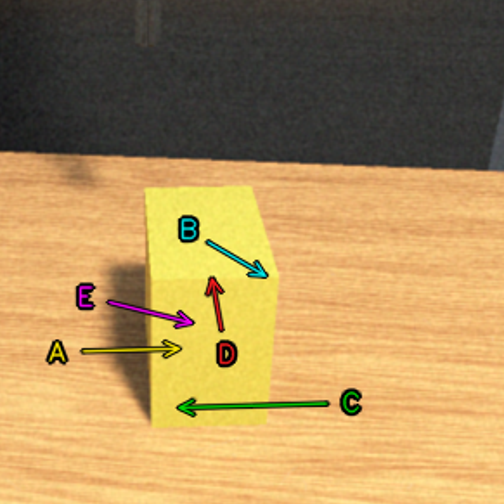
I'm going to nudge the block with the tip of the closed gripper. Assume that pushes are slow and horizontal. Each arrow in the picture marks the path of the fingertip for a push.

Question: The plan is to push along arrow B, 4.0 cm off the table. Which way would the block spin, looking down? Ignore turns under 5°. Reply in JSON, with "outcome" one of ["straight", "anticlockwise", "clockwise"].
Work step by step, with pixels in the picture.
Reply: The push goes from (208, 242) to (264, 275).
In the picture, it goes mostly right.
The center of mass is at (203, 302).
The push's line passes above the center of mass.
Pushing right, above the center of mass, turns it clockwise.
Answer: {"outcome": "clockwise"}
